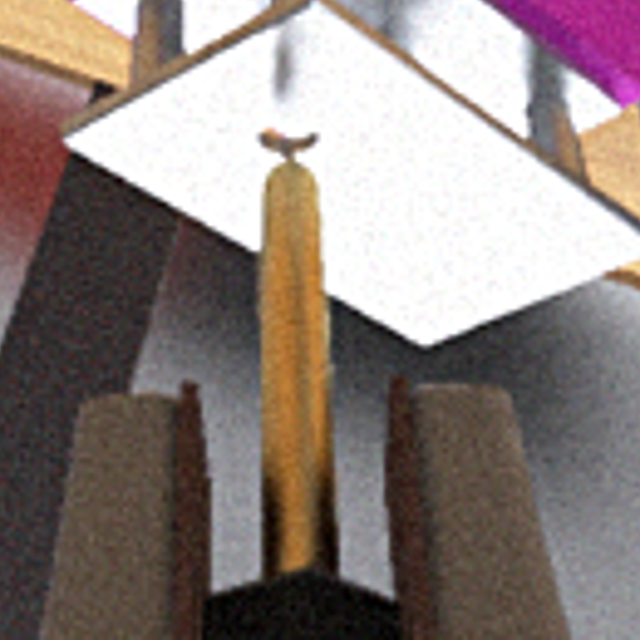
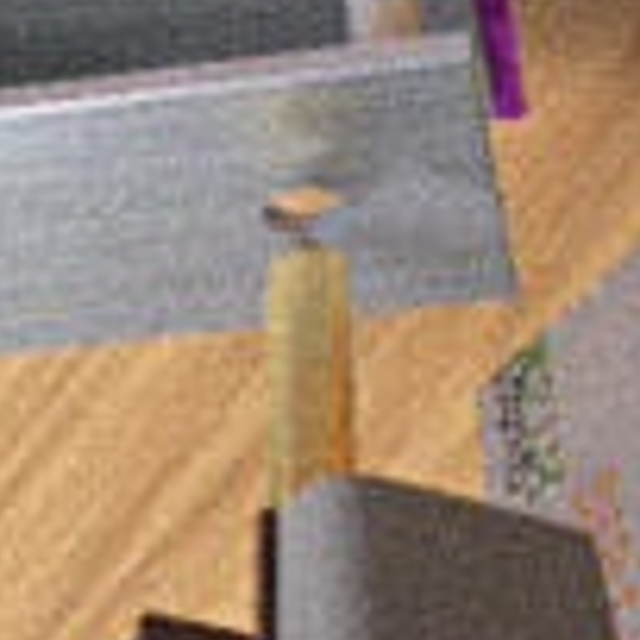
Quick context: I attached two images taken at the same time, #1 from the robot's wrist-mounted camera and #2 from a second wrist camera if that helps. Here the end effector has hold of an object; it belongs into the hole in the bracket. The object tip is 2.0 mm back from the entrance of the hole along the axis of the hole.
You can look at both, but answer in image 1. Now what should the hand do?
It's lined up and straight, so push it straight in.
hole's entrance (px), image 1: (288, 138)
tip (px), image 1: (290, 162)
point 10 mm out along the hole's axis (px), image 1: (293, 271)
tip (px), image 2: (307, 246)
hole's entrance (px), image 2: (306, 214)
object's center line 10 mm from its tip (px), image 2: (311, 419)
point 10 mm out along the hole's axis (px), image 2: (311, 382)
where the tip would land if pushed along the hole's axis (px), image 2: (306, 215)
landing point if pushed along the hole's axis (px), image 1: (289, 137)

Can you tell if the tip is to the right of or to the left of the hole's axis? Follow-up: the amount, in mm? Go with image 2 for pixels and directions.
0.0 mm

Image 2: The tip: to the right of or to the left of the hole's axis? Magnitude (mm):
0.0 mm
